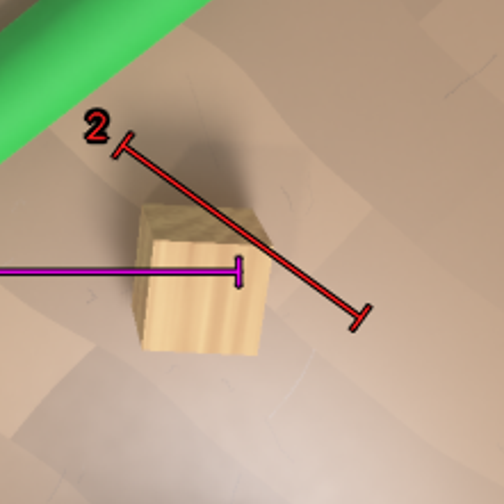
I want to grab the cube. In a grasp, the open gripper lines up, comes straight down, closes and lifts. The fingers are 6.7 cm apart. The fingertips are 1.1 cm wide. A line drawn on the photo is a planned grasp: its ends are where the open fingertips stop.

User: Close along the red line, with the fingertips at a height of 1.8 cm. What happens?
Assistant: It slips out as the fingers close.
